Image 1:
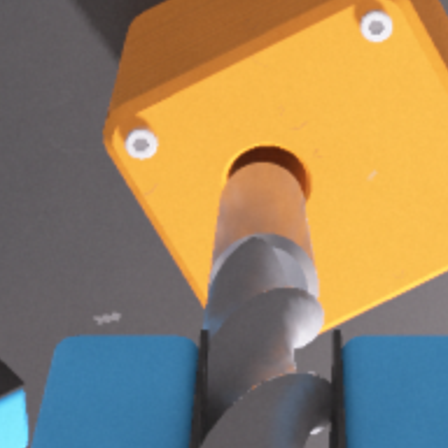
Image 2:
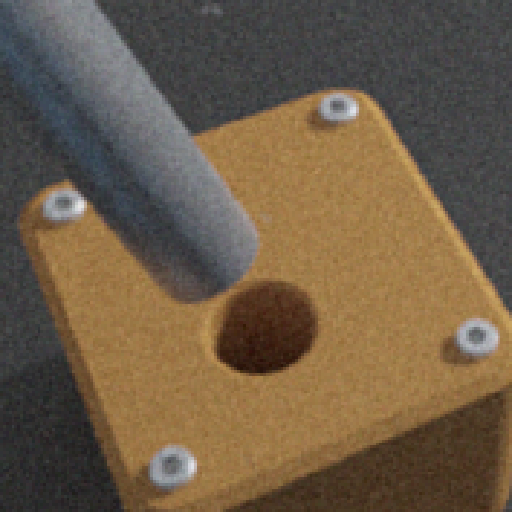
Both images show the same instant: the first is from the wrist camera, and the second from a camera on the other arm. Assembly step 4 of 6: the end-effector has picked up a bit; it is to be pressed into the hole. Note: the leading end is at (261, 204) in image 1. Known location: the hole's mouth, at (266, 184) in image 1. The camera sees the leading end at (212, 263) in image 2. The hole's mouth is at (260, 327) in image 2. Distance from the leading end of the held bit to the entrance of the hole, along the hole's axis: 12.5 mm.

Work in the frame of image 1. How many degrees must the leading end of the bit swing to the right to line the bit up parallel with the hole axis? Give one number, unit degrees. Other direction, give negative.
+1
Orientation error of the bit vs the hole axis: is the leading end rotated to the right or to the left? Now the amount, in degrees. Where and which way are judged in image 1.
Left, 1 deg
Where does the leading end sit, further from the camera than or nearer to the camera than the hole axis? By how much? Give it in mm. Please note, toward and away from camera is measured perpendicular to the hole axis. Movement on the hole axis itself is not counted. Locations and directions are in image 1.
Nearer, 3.8 mm
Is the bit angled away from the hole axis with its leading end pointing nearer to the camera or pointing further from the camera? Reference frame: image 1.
Further
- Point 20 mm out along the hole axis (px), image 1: (263, 259)
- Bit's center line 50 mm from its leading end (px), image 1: (263, 283)
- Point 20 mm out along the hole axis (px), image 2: (243, 216)
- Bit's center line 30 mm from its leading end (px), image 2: (56, 63)
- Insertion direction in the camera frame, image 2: [-0.02, 0.63, 0.77]
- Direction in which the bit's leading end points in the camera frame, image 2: [0.32, 0.62, 0.72]
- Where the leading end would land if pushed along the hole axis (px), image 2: (225, 329)
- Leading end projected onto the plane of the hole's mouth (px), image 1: (263, 159)
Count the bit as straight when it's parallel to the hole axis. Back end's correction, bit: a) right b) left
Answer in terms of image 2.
a
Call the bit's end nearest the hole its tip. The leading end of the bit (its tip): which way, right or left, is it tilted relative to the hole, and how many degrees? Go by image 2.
Right, 19°
